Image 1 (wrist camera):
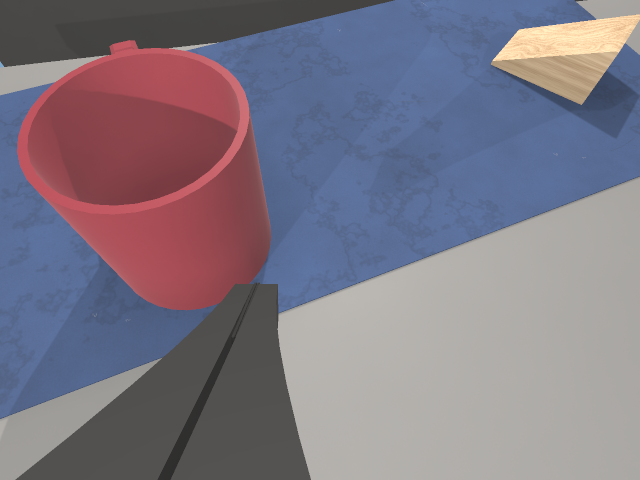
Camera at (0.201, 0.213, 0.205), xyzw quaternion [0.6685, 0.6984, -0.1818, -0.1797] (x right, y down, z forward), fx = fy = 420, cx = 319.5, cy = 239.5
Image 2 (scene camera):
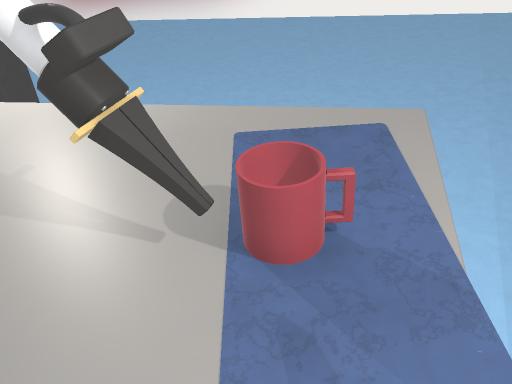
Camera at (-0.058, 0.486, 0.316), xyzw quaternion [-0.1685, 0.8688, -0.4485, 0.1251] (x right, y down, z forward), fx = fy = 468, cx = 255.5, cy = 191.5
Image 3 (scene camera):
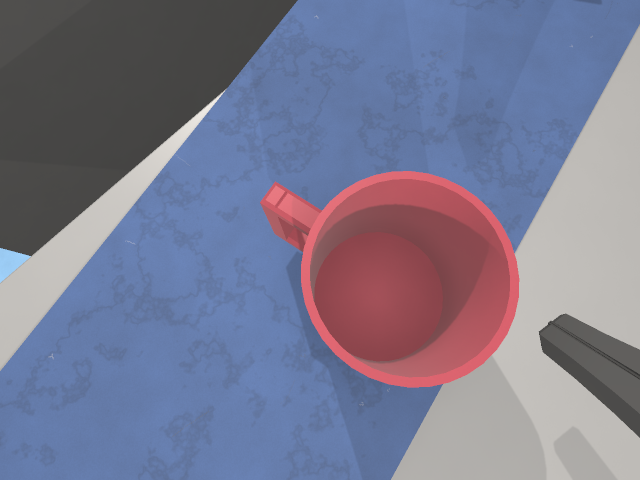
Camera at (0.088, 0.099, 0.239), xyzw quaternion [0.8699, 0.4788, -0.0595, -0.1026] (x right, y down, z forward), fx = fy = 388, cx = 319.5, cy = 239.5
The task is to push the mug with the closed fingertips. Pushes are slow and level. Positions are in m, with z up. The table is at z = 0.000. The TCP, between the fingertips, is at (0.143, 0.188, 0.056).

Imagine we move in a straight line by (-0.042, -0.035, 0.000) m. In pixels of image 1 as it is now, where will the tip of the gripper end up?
(187, 203)

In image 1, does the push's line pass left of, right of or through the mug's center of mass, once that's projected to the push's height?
Through it

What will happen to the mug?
It slides along with almost no turn.
